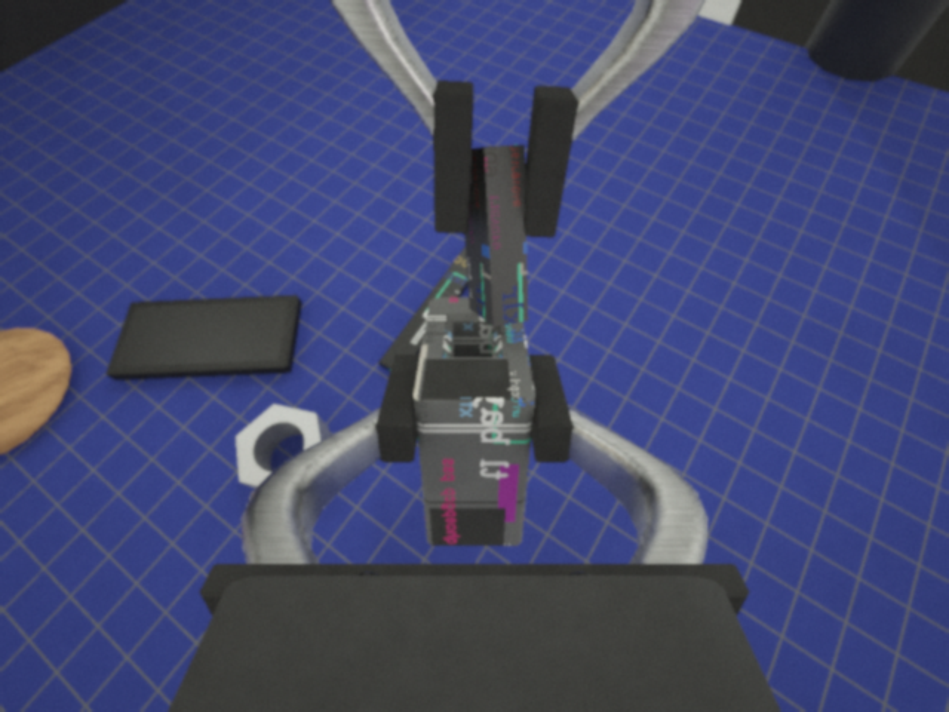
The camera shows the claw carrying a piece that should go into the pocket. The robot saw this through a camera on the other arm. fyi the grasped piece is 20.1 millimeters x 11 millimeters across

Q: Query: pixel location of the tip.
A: (497, 314)
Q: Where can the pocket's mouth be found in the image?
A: (472, 333)
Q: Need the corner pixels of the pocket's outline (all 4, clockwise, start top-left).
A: (452, 315), (493, 315), (495, 353), (449, 353)
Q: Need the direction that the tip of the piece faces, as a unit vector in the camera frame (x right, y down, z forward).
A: [0.06, 0.92, 0.39]
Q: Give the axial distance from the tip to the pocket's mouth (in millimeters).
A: 7 mm
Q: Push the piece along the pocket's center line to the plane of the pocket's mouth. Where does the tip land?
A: (496, 333)
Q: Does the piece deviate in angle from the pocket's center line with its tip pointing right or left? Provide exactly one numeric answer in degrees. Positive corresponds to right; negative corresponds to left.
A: 4
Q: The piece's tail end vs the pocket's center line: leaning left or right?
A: Left
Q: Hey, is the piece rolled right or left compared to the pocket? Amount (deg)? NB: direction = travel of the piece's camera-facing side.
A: Right, 20°
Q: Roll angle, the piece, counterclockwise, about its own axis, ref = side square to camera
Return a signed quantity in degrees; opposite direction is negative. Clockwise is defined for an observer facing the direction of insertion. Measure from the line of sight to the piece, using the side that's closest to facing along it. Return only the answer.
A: 22
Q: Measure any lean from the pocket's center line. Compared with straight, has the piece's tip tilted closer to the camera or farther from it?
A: Closer to the camera.
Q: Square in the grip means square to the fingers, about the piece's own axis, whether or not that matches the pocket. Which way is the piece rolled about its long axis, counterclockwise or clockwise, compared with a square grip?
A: Counterclockwise
